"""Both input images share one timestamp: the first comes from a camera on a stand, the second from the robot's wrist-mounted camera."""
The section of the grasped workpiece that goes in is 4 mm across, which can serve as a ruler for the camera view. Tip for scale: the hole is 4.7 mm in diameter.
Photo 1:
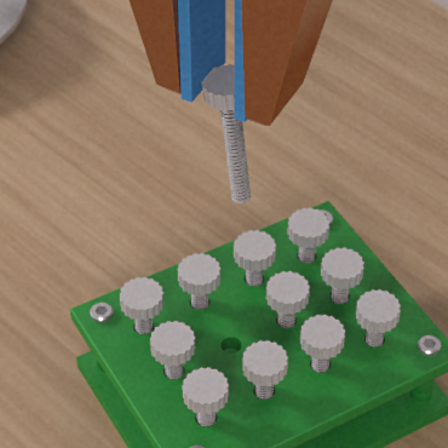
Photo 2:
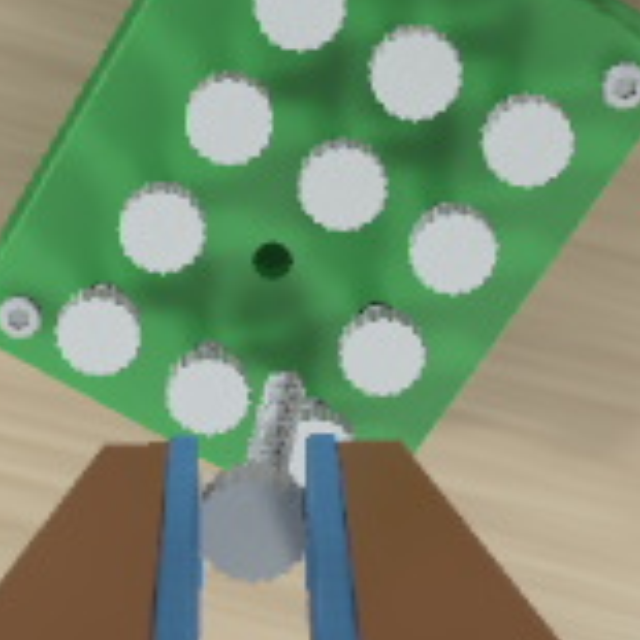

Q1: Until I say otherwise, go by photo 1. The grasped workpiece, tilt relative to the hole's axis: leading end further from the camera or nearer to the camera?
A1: nearer

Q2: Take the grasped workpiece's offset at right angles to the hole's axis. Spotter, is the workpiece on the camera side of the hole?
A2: No

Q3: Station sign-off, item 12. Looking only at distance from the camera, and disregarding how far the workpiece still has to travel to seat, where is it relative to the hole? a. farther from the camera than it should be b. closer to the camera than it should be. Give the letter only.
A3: a

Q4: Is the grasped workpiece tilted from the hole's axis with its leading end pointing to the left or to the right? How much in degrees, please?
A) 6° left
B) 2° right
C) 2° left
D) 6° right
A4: D

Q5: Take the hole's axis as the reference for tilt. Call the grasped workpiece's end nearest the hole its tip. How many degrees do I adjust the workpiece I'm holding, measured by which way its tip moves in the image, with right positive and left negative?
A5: -6°
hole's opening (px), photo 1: (231, 345)
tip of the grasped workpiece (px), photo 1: (241, 197)
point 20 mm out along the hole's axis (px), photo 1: (231, 287)
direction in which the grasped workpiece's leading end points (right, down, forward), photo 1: [0.07, 0.71, 0.70]
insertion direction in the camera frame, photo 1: [-0.02, 0.67, 0.74]
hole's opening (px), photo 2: (272, 261)
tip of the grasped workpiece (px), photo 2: (284, 388)
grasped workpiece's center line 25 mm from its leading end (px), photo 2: (257, 506)
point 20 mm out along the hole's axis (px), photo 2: (275, 324)
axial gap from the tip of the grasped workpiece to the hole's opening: 44.6 mm
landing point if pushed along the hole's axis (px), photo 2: (277, 234)
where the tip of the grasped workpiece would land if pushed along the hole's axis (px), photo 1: (240, 336)

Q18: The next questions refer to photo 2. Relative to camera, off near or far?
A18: Near
